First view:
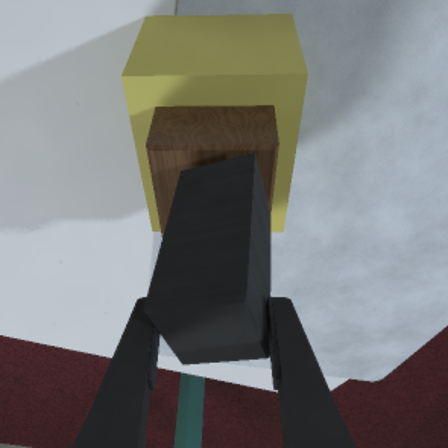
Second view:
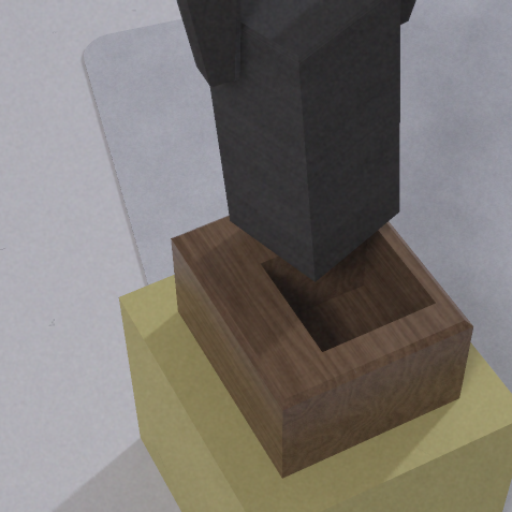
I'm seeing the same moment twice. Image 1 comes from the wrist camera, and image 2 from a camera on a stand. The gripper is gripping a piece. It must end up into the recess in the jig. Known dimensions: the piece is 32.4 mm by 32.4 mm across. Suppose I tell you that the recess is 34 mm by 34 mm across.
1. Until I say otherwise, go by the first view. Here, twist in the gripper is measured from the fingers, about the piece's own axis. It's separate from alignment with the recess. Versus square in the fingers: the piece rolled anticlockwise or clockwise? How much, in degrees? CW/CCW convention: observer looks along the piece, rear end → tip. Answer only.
Anticlockwise, 18°
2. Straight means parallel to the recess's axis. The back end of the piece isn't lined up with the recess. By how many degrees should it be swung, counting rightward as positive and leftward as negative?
+4°
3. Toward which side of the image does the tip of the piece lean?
Right
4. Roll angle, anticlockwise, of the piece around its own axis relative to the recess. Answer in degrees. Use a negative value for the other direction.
17
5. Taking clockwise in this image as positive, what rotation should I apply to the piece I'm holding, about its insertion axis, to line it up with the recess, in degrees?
+17°
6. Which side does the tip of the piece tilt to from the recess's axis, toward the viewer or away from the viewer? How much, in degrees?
Away, 1°
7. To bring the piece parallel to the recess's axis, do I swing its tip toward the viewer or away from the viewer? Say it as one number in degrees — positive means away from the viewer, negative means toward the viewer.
-1
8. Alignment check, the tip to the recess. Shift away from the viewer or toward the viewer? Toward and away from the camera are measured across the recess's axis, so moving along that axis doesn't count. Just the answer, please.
Away
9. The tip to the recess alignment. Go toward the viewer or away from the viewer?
Away
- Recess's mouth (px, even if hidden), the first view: [226, 218]
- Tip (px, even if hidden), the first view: [228, 192]
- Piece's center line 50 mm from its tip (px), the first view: [217, 275]
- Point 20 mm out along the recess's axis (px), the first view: [225, 247]
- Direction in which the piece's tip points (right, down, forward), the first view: [0.10, -0.77, 0.63]
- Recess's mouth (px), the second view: [346, 282]
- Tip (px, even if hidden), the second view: [314, 219]
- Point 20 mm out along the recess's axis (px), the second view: [349, 233]
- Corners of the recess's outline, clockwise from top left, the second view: [260, 263], [369, 218], [436, 303], [322, 352]
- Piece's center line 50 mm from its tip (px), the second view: [304, 81]
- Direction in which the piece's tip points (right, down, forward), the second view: [0.15, 0.60, 0.78]
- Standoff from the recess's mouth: 6 mm
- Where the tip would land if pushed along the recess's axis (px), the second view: [313, 233]
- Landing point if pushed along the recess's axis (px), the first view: [228, 184]
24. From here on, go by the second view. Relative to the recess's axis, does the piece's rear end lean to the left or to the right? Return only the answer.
Left
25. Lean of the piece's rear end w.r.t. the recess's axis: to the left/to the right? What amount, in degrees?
Left, 4°
